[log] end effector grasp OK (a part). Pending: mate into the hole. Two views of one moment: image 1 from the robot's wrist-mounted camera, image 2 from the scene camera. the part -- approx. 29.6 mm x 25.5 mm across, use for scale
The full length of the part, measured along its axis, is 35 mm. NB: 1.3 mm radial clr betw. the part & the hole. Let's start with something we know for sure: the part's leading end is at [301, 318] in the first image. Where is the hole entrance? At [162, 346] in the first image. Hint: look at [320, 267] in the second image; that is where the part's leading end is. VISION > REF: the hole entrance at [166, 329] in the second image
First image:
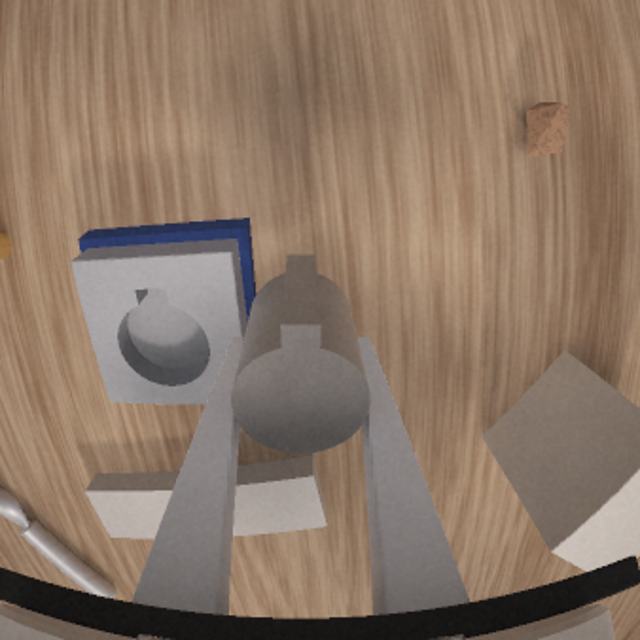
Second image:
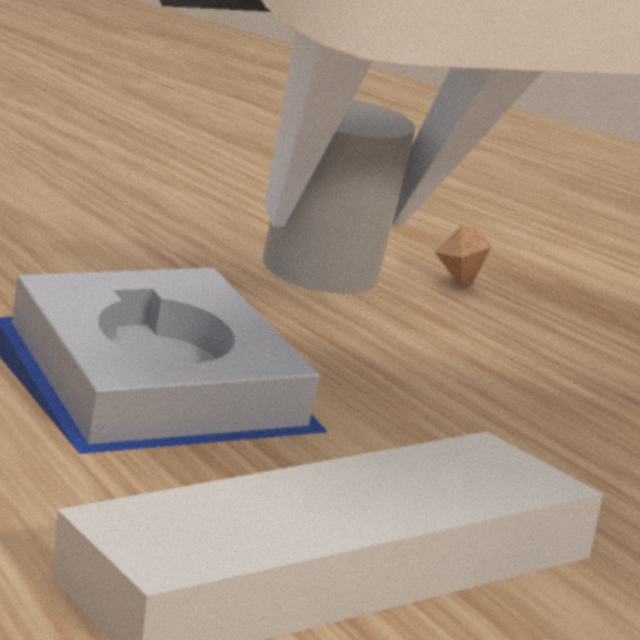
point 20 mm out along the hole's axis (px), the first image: [141, 386]
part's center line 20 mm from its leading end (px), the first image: [300, 361]
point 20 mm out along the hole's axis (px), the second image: [181, 240]
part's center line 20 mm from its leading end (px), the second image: [338, 183]
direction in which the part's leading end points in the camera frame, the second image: [-0.11, 0.91, 0.41]
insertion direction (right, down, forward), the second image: [-0.11, 0.91, 0.41]
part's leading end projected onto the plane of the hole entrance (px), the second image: [313, 296]
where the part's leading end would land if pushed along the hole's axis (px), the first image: [301, 306]
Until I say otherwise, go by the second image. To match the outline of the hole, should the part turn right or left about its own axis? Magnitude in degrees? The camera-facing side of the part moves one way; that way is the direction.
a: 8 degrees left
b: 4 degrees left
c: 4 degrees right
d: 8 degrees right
c
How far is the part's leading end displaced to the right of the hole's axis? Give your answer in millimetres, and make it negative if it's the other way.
+29.0
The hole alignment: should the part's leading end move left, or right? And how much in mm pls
29.0 mm left
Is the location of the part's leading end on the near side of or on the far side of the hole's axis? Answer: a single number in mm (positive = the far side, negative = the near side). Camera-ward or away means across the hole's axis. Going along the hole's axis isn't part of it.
+30.7
